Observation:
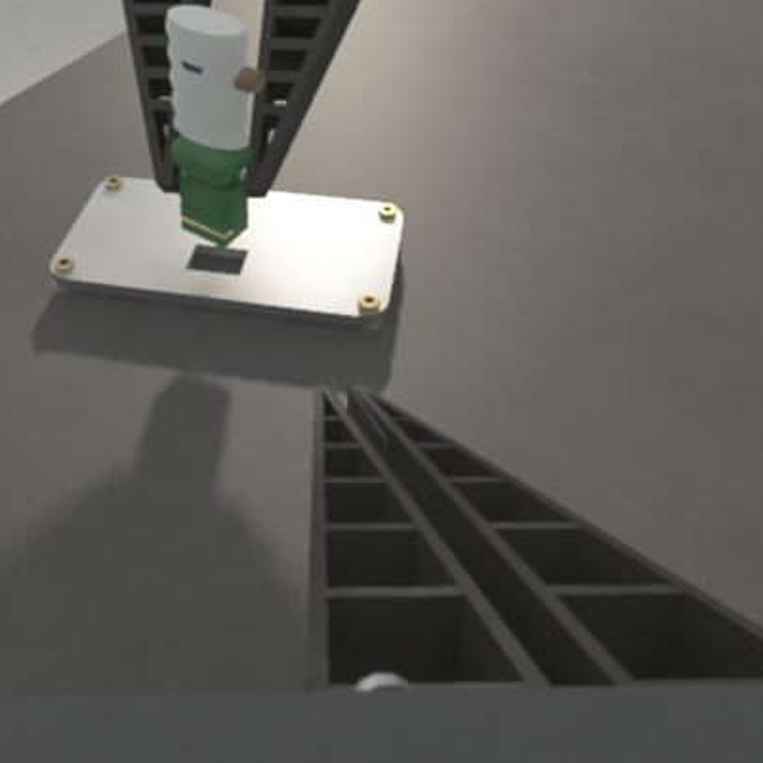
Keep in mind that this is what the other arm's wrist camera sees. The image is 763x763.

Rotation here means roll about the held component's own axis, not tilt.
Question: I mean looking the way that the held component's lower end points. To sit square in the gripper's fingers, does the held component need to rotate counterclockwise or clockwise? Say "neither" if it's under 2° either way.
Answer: counterclockwise
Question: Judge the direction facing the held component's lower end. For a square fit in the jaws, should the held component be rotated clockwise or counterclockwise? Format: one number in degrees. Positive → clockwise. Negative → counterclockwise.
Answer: 23
